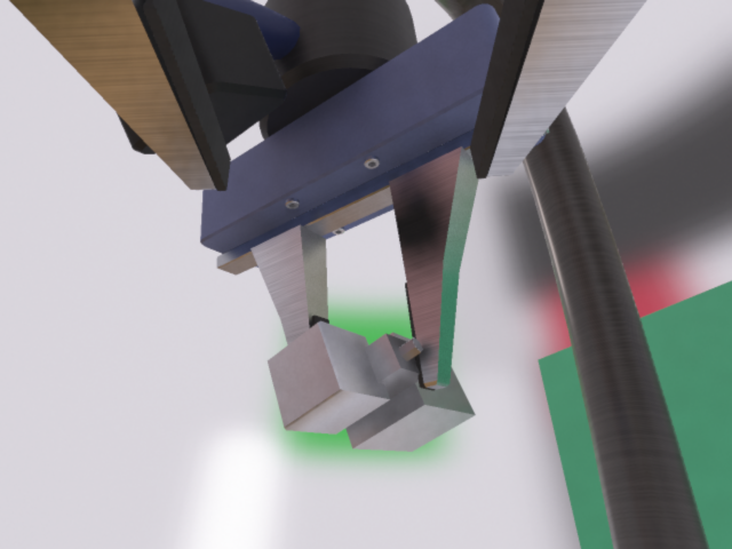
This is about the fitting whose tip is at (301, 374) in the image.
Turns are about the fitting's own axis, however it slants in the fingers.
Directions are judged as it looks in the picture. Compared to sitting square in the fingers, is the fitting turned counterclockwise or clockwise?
counterclockwise
